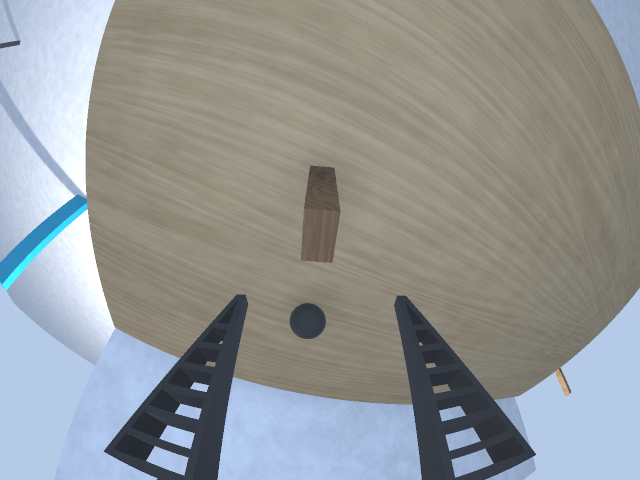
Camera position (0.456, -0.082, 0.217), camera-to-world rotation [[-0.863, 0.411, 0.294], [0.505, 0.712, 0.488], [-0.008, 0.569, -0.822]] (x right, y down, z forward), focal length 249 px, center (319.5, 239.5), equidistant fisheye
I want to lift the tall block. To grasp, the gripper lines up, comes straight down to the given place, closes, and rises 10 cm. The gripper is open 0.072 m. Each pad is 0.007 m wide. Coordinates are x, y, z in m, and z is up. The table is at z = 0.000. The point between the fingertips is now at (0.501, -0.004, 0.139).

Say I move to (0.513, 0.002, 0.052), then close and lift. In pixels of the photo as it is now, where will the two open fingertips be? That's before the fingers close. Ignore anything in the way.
(267, 226) and (358, 226)

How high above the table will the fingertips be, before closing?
0.052 m

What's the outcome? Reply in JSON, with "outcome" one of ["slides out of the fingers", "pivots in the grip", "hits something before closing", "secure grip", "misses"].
{"outcome": "secure grip"}

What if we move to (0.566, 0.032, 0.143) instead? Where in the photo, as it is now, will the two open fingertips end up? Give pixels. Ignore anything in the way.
(214, 361) and (318, 369)

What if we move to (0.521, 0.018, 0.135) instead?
(248, 327) and (373, 329)

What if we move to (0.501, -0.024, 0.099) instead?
(242, 227) and (368, 227)

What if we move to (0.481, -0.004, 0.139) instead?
(280, 285) and (434, 284)

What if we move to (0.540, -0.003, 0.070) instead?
(231, 248) and (325, 249)

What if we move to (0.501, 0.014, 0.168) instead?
(261, 368) and (417, 365)

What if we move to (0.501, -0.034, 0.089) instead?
(236, 205) and (358, 205)

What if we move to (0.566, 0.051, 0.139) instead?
(235, 368) and (332, 373)
